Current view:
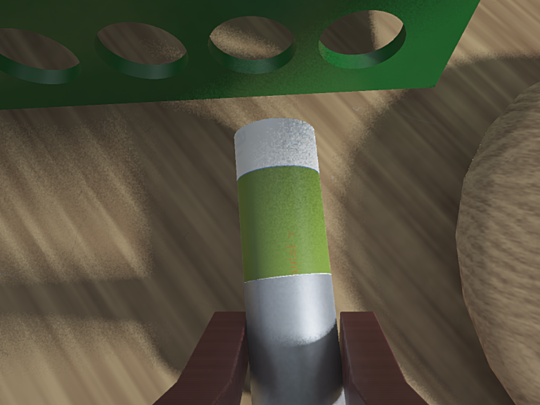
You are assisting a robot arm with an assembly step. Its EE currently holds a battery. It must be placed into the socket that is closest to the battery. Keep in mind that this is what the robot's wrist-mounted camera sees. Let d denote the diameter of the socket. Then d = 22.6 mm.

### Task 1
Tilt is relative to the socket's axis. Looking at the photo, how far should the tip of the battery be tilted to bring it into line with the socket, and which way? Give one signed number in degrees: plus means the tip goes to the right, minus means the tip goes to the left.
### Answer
3°
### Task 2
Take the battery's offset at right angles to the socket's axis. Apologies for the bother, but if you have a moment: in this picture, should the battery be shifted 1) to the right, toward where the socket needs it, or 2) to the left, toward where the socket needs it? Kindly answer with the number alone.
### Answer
2
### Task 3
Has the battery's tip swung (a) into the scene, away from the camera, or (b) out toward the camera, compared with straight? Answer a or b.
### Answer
b
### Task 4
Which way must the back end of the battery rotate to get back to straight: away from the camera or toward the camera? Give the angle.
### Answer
Toward the camera, 3°
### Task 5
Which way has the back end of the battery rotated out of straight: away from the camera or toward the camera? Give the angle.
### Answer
Away from the camera, 3°
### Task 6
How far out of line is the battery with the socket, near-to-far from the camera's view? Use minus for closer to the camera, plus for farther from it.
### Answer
+8 mm
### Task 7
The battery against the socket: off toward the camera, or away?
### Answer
away
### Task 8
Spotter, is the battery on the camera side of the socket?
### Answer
No
